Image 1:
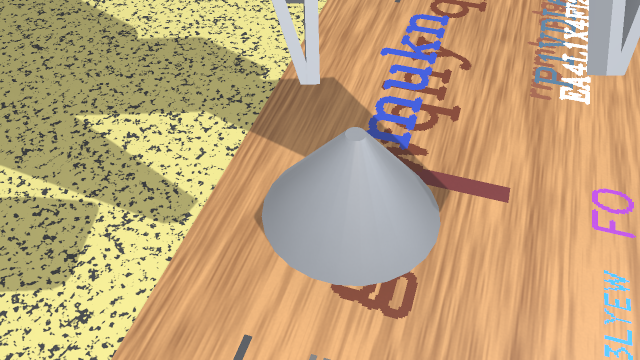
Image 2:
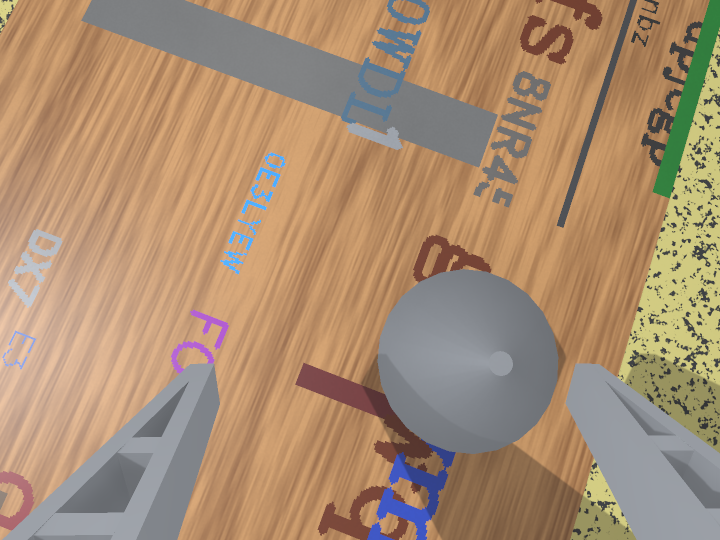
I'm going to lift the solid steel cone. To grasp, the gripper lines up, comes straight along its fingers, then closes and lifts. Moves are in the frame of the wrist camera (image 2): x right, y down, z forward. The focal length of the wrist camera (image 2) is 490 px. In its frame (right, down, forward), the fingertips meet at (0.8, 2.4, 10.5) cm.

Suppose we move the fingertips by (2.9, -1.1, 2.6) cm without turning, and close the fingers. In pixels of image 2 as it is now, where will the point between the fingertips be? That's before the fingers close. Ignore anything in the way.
(495, 322)

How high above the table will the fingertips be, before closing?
2.6 cm

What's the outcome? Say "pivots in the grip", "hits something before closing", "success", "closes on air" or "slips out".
slips out

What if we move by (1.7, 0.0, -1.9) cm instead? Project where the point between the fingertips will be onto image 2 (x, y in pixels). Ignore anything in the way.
(497, 409)

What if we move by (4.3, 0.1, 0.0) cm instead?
(593, 389)

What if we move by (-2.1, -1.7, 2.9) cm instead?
(311, 296)

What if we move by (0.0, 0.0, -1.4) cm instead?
(400, 401)

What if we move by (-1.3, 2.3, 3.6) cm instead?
(340, 435)

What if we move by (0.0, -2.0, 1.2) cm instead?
(391, 290)

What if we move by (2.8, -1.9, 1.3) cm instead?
(505, 294)
